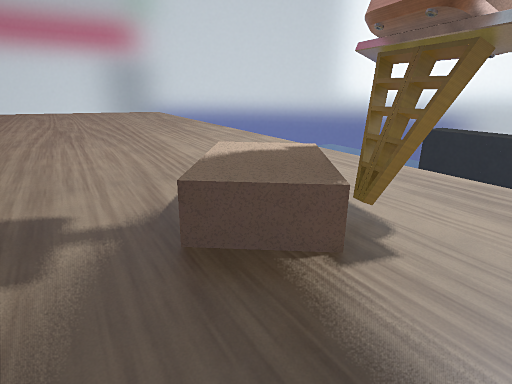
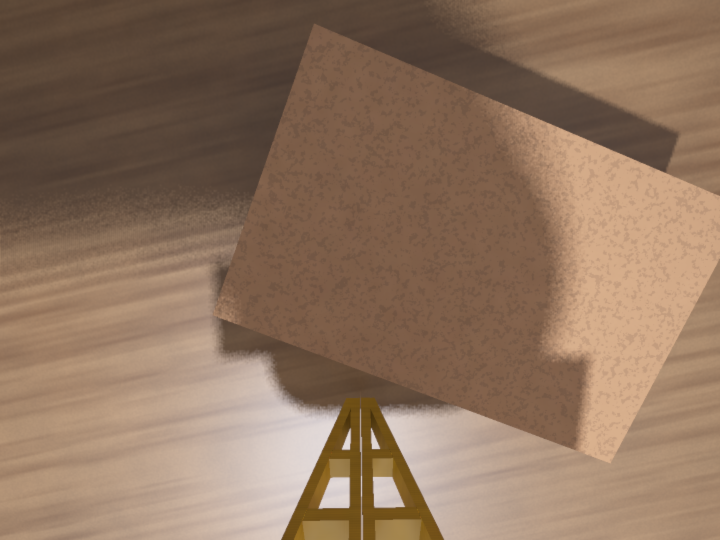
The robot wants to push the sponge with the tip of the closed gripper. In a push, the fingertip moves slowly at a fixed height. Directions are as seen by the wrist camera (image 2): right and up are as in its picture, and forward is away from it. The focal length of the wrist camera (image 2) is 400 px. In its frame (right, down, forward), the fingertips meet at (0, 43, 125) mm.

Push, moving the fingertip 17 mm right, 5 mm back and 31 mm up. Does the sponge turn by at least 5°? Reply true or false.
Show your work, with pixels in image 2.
The push goes from (360, 406) to (416, 309).
In image 2, it goes mostly up.
The center of mass is at (459, 255). Projected to the push's height, it's at (452, 252).
The push's line passes through the center of mass.
Pushing up, through the center of mass, slides it with almost no turn.
Answer: false
